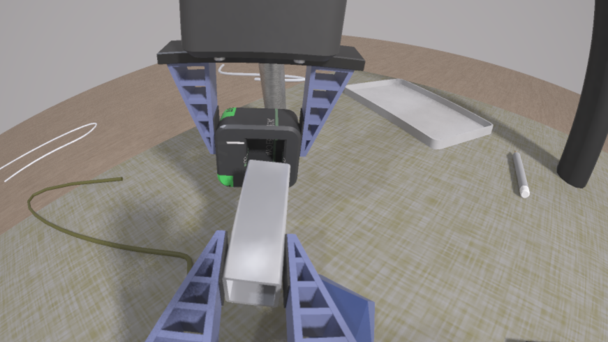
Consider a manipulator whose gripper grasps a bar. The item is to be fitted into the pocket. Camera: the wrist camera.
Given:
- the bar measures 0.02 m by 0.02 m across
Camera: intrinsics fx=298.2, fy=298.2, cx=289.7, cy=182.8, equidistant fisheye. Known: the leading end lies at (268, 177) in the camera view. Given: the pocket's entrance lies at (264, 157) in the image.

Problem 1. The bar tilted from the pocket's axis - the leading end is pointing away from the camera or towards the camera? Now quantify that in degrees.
Towards, 7 degrees
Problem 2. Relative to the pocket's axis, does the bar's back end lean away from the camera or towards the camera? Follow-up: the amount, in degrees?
Away, 7 degrees
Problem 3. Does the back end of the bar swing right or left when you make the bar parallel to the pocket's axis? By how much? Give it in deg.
Right, 5 degrees
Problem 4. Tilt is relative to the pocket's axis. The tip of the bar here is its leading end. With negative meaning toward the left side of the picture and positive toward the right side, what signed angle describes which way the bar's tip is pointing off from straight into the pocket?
+5°
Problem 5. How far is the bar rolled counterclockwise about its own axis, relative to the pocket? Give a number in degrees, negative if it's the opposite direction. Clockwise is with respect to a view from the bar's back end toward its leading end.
-2
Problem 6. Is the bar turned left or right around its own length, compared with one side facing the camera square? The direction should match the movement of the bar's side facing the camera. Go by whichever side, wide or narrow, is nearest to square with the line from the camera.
Left
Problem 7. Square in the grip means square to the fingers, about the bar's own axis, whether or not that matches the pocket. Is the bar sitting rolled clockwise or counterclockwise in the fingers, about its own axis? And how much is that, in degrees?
0 degrees
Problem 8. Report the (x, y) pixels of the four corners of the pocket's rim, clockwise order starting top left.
(246, 140), (284, 141), (282, 173), (246, 172)
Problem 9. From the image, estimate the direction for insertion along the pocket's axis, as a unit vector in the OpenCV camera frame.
[-0.05, -0.59, 0.81]
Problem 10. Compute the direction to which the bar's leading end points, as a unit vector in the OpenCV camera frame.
[0.05, -0.68, 0.74]
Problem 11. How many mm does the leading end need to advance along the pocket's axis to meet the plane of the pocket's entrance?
19 mm
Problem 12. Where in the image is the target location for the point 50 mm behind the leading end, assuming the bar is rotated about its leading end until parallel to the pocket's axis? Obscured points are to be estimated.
(267, 256)
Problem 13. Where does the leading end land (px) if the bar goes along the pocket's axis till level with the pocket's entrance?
(268, 157)
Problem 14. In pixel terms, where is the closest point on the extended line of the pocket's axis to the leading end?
(264, 177)
